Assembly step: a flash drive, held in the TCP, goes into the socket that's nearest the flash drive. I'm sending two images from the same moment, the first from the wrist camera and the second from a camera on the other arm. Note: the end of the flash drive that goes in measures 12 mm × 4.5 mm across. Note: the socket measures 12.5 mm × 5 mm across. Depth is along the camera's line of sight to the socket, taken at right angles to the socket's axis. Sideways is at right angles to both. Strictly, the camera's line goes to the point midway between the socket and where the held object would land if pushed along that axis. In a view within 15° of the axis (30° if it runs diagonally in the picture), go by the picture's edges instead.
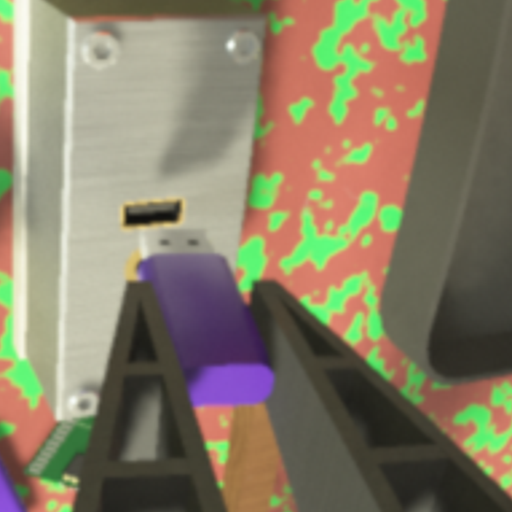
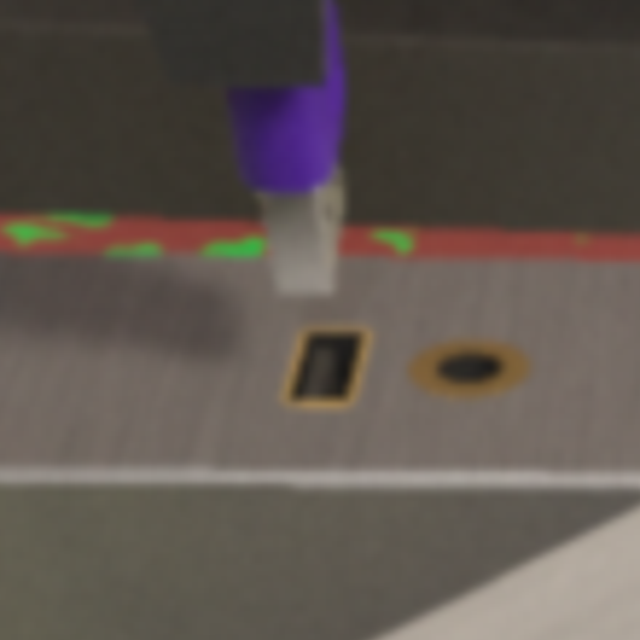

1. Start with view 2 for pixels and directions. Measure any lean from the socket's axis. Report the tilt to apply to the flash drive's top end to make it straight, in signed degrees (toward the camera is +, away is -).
-14°
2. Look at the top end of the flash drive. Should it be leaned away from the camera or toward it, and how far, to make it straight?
Away from the camera, 14 degrees
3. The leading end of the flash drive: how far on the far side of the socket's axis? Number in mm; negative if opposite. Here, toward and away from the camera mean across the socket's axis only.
-0.7
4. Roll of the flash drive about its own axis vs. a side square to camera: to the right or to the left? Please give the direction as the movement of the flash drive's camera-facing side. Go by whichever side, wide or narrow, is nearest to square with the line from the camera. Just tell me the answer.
Left
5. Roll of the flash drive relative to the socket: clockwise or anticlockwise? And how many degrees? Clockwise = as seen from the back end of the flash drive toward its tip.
1 degree anticlockwise
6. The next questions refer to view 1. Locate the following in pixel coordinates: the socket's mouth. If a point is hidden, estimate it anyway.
(152, 213)
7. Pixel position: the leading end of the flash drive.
(172, 239)
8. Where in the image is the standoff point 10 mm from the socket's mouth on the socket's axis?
(172, 235)
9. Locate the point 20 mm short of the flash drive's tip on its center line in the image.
(191, 294)
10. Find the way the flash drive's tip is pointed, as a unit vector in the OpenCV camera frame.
[-0.04, -0.54, 0.84]
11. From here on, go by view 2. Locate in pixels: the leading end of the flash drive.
(310, 246)
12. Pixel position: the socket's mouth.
(327, 366)
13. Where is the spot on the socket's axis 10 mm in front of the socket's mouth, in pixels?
(316, 261)
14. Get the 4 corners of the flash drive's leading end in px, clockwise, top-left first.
(288, 199), (344, 199), (333, 295), (276, 295)
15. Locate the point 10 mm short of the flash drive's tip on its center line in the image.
(296, 152)
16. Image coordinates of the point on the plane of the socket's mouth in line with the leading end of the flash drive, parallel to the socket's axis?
(324, 371)
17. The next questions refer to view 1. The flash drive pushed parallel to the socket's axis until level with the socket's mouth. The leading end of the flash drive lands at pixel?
(149, 213)
